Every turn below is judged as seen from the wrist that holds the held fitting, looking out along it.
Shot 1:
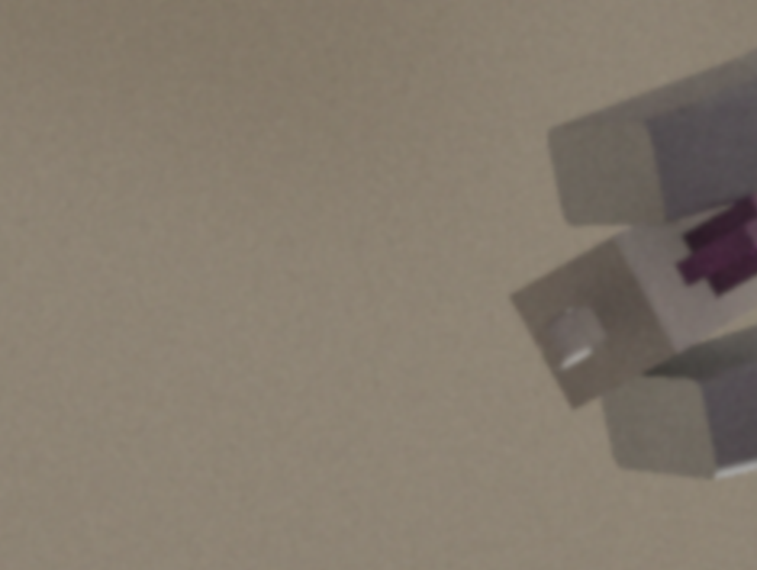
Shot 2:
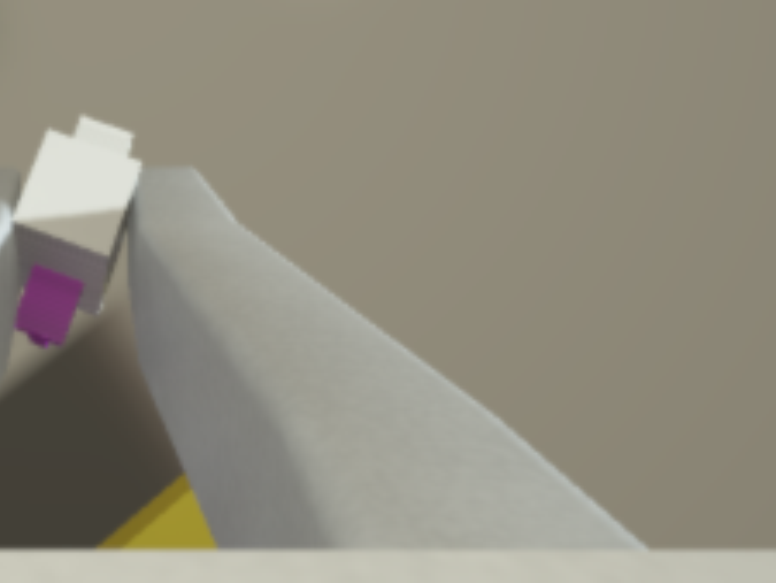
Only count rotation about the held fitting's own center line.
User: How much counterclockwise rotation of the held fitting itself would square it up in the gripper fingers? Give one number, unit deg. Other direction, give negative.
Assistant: +19.8

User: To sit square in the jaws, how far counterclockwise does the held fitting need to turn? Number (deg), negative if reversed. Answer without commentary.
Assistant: +19.8

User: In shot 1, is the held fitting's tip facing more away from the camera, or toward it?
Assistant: toward
